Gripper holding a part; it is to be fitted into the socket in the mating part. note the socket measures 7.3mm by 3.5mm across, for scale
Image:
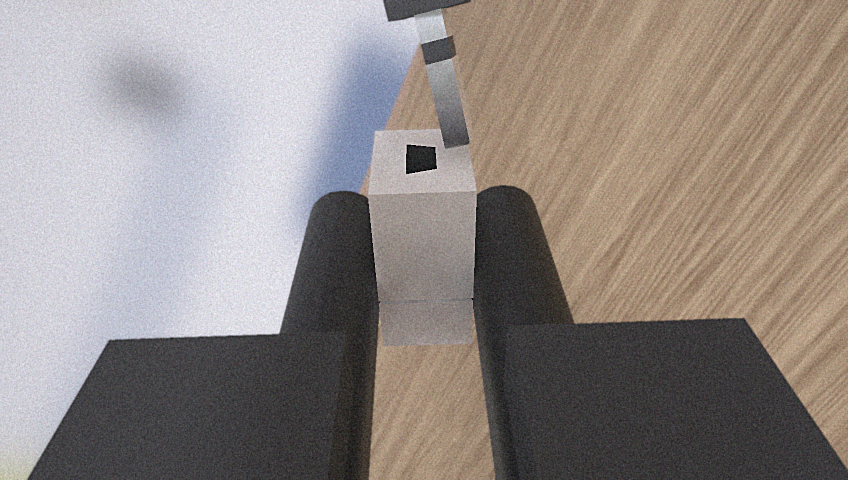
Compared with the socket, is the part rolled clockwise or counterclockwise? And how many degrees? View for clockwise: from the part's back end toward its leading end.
Clockwise, 9°
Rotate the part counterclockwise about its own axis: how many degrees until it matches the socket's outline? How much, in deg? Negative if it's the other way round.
9
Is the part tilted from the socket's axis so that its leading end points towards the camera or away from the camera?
Towards
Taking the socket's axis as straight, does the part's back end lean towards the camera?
No
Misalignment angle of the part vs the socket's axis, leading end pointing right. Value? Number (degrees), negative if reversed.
12
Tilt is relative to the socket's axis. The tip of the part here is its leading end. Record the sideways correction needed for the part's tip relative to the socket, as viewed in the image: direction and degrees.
Left, 12°
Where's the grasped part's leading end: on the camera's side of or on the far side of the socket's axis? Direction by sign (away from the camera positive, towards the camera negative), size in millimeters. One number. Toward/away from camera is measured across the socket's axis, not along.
0.3
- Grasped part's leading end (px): (460, 141)
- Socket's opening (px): (421, 158)
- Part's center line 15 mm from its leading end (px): (430, 6)
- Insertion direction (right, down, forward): [0.03, 0.81, 0.59]
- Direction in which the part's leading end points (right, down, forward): [0.24, 0.91, 0.33]
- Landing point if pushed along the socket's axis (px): (460, 156)
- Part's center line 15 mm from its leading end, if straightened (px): (462, 6)
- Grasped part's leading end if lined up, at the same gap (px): (420, 143)
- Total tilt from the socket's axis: 20°
